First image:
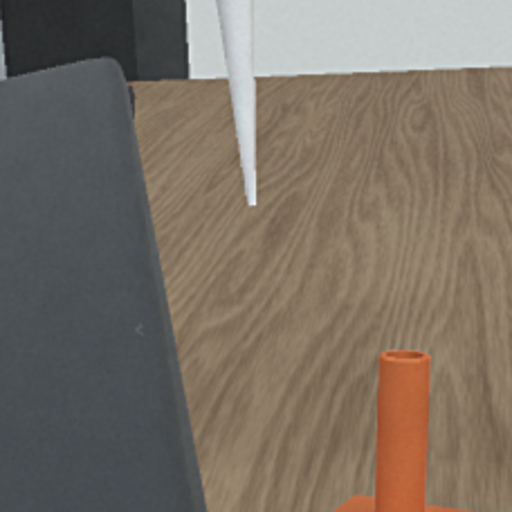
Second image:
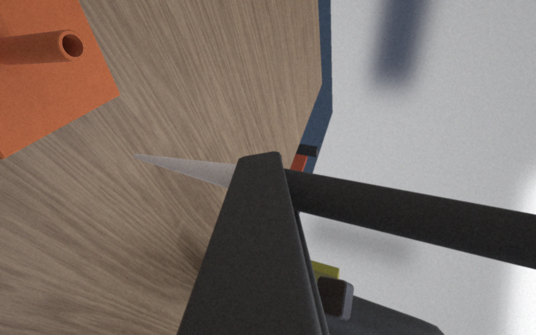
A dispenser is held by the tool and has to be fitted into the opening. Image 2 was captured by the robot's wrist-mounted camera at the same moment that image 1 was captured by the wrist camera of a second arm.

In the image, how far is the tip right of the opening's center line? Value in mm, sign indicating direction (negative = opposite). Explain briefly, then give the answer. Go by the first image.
Tip at [251, 205], opening at [404, 354]
Gap along the axis ≈ 34.5 mm
Pushed straight in, it lands at [251, 375]
Its miss has a component of 152.4 px left
Scale that way ≈ 4.73 px/mm
Offset = 152.4 / 4.73 = 32.2 mm
So: -32.2
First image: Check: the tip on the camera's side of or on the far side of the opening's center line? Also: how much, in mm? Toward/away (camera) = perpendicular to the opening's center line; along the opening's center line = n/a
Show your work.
The first image: tip at [251, 205], opening at [404, 354]
The second image: tip at [135, 156], opening at [72, 45]
Let g be the gap along the axis, d the offset away from the first image's camera, and s the offset to the right in the first image
s ≈ -32.2 mm
In the first image it looks 28.9 mm out along the axis: 0.98 g + 0.2 d + 0.01 s = 28.9
In the second image it looks 36.3 mm across the axis (down is positive): -0.84 d - 0.55 s = 36.3
Solving: g = 34.3 mm, d = -22.1 mm
So: 22.1 mm to the camera's side
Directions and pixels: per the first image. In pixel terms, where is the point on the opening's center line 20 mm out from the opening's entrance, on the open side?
[407, 263]
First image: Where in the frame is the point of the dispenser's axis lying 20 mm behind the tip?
[243, 101]
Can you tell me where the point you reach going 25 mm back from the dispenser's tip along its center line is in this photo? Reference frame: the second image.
[192, 168]
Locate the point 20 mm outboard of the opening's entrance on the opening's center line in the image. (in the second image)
[110, 42]
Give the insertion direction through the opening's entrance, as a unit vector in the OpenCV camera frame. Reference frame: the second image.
[-0.91, -0.10, 0.40]
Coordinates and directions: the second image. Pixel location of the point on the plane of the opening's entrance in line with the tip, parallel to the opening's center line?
[69, 148]
